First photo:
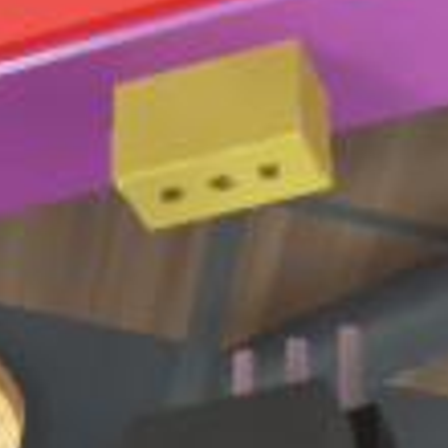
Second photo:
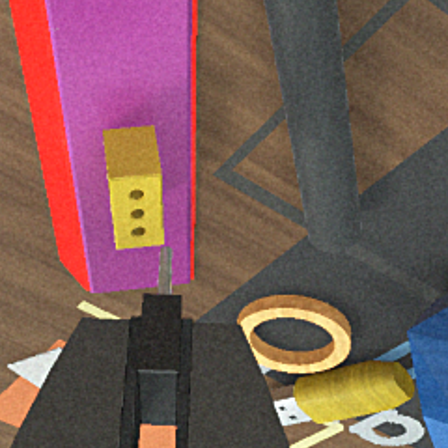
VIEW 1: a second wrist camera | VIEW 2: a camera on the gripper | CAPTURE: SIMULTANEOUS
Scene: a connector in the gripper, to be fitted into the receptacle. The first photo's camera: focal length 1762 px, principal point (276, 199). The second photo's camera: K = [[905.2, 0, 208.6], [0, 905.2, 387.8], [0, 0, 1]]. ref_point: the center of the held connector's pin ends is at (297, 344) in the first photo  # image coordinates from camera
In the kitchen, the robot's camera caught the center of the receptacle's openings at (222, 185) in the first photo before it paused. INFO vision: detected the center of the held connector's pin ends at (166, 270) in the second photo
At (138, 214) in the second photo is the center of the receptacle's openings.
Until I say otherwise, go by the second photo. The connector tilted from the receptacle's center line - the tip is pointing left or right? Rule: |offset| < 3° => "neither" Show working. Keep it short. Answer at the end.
Tip at (166, 270)
20 mm back along its center line: (160, 369)
If it were straight, that would be at (182, 371)
The difference has a component of 21.6 px left
At about 6.37 px/mm, that's 21.6 / 6.37 = 3.4 mm
Its back end leans asin(3.4 / 20) = 10° that way, so its tip points right
Final answer: Right
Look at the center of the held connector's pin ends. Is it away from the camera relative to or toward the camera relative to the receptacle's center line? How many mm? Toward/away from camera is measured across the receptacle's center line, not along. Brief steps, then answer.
The second photo: tip at (166, 270), receptacle at (138, 214)
The first photo: tip at (297, 344), receptacle at (222, 185)
Let g be the gap along the axis, d the offset away from the second photo's camera, and s the offset to the right in the second photo
s ≈ 3.5 mm
In the second photo it looks 9.7 mm out along the axis: 0.76 g + 0.65 d - 0.01 s = 9.7
In the first photo it looks 6.6 mm across the axis (right is positive): -0.91 d + 0.41 s = 6.6
Solving: g = 17.7 mm, d = -5.7 mm
Final answer: Toward, 5.7 mm
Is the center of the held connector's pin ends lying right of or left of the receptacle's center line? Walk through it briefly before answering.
Tip at (166, 270), receptacle at (138, 214)
Gap along the axis ≈ 17.7 mm
Pushed straight in, it lands at (154, 191)
Its miss has a component of 19.4 px right
Scale that way ≈ 5.54 px/mm
Offset = 19.4 / 5.54 = 3.5 mm
Final answer: Right
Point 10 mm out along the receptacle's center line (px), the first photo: (224, 271)
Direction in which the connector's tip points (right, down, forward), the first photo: [0.00, -0.70, 0.72]
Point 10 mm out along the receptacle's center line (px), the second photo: (144, 257)
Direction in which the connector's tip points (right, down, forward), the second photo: [0.02, -0.85, 0.53]
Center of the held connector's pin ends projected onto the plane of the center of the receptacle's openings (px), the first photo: (290, 189)
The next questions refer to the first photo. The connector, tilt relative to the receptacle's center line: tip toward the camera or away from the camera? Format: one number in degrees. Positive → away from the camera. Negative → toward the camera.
10
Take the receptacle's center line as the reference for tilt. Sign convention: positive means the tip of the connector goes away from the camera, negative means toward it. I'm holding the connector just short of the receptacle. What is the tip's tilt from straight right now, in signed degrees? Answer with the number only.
10
